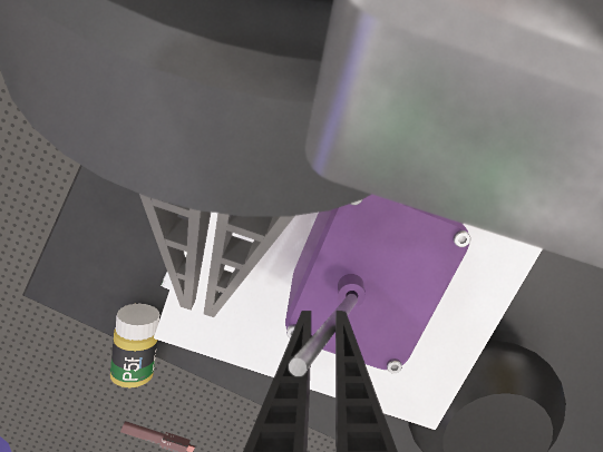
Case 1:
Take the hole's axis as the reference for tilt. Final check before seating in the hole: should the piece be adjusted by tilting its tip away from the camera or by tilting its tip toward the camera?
It should be adjusted by tilting its tip 16.7° toward the camera.

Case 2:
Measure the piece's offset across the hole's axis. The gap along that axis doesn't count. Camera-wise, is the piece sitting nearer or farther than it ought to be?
nearer

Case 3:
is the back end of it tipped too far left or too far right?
left

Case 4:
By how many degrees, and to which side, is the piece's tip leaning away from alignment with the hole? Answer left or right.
11.8 degrees, right
